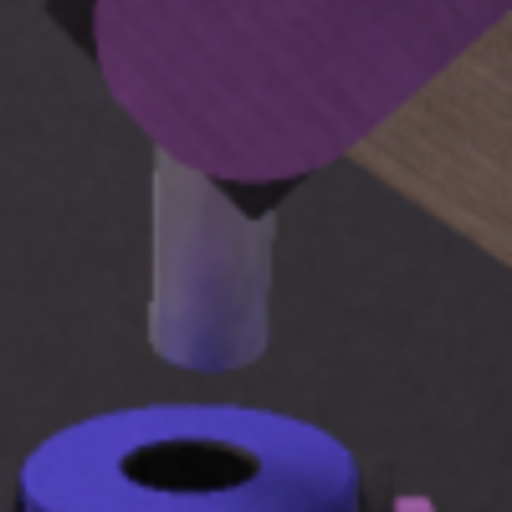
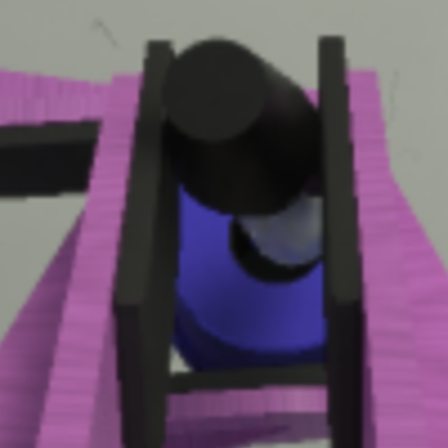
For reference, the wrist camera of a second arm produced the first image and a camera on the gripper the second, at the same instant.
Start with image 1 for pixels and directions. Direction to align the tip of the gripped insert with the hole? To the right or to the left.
left
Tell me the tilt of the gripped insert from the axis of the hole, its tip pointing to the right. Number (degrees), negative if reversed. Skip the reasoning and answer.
-2.1
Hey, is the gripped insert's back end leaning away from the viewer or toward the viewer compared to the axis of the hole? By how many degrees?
toward, 7.4 deg
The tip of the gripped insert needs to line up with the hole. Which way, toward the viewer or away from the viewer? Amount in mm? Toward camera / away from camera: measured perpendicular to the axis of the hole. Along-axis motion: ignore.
toward, 1 mm
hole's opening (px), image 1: [190, 465]
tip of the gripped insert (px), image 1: [209, 344]
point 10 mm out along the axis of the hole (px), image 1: [188, 330]
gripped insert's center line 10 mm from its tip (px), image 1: [214, 211]
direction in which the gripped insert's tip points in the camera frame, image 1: [-0.04, 0.85, 0.53]
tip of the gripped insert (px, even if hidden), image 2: [293, 225]
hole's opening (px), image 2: [277, 236]
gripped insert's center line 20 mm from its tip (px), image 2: [262, 172]
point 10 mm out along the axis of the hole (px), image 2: [276, 207]
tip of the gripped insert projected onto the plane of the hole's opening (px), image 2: [293, 248]
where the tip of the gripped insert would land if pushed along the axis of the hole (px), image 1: [210, 457]
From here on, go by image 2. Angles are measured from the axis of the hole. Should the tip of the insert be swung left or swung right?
It should be swung left.
